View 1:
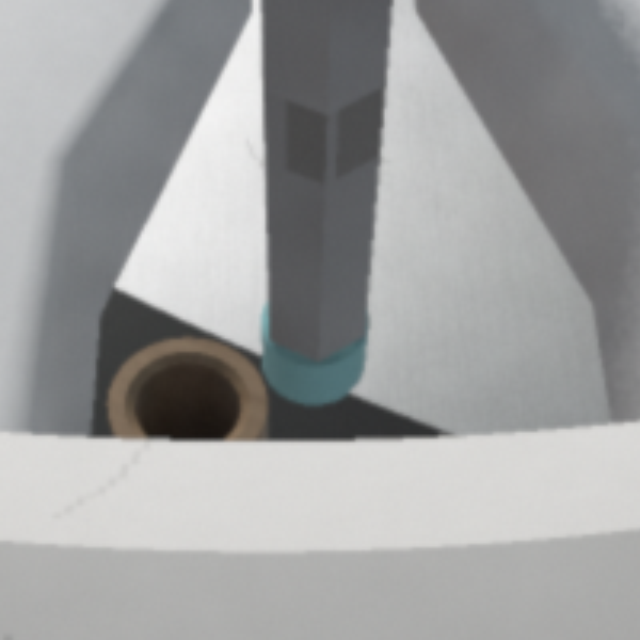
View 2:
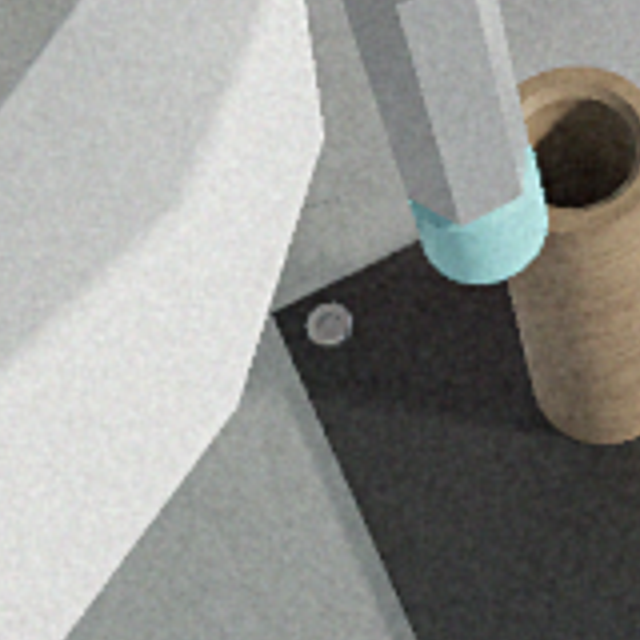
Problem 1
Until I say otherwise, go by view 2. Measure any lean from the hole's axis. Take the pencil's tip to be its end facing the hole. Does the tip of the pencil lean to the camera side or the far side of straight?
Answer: It leans to the camera side, by 2°.
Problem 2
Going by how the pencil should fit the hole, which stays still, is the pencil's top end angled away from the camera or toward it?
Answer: The top end is angled 2 degrees away from the camera.
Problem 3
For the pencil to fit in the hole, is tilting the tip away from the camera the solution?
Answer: Yes
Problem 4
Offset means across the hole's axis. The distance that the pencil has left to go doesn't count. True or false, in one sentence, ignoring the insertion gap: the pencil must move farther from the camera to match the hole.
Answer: True, it must move farther from the camera.
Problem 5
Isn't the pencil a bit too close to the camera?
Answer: Yes
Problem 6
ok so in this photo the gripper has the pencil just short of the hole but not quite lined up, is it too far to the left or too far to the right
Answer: too far to the left
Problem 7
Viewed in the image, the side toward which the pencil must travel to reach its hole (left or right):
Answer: Right
